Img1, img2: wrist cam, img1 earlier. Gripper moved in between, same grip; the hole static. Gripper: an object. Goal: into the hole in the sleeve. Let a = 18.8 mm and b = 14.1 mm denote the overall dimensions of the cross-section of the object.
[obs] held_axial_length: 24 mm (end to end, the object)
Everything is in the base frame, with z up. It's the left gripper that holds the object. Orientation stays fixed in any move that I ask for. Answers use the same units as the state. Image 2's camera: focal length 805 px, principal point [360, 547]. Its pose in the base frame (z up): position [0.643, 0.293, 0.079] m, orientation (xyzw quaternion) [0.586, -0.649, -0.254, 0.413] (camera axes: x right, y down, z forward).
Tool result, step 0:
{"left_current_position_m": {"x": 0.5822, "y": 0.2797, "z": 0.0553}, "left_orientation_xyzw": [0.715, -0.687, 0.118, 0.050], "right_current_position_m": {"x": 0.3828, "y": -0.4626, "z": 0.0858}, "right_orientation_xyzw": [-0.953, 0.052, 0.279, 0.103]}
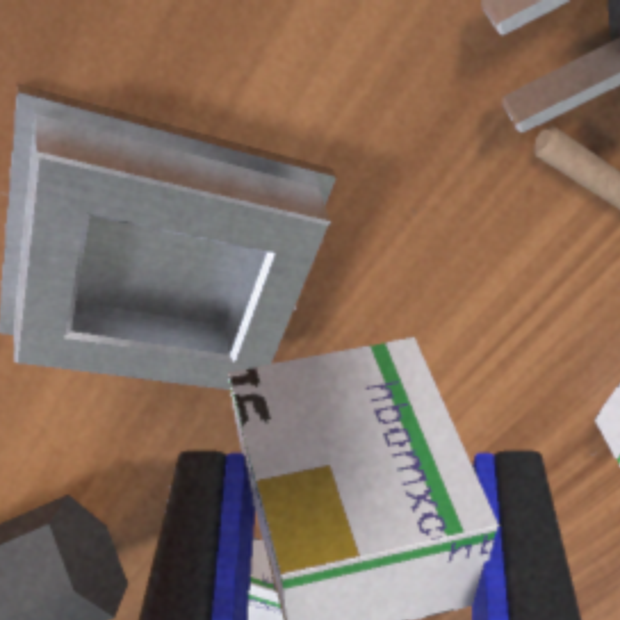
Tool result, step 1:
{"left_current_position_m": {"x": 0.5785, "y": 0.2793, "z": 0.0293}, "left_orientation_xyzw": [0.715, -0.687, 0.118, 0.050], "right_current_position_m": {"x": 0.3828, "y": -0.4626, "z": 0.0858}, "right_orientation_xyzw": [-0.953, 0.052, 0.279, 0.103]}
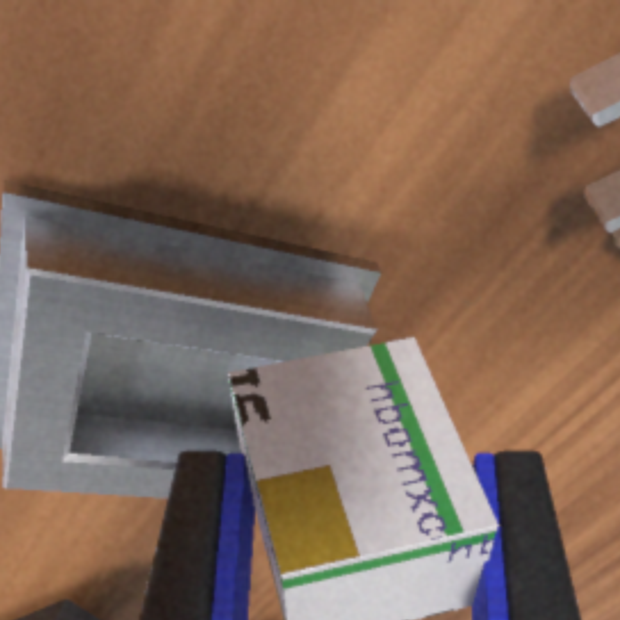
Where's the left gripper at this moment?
{"x": 0.5785, "y": 0.2793, "z": 0.0293}

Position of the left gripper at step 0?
{"x": 0.5822, "y": 0.2797, "z": 0.0553}
